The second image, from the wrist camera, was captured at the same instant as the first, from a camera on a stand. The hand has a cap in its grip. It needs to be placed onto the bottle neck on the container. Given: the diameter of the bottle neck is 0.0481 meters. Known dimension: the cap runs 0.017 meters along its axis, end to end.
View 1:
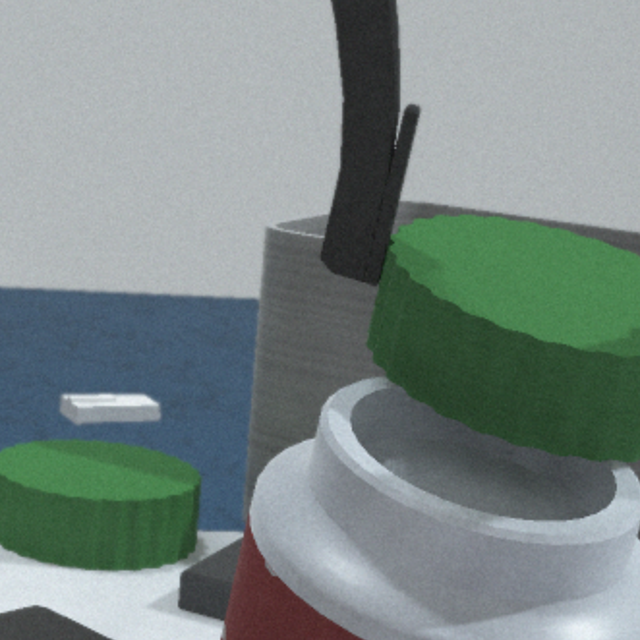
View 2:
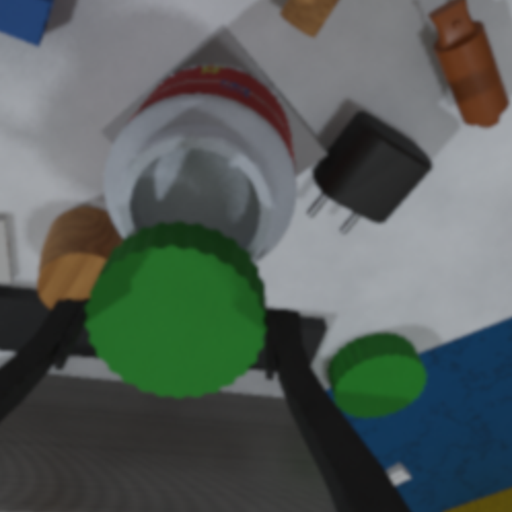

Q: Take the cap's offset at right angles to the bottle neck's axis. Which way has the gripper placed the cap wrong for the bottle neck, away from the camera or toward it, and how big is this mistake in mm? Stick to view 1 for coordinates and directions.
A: Away from the camera, 29.4 mm.
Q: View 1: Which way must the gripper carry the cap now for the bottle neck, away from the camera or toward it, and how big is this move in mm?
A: Toward the camera, 29.4 mm.
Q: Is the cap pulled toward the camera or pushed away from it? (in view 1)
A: pushed
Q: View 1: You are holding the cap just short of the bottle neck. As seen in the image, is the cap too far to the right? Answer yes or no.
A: Yes
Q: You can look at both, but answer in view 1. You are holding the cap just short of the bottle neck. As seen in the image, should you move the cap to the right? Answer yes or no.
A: No
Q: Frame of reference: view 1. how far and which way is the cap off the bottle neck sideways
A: 4.2 mm right
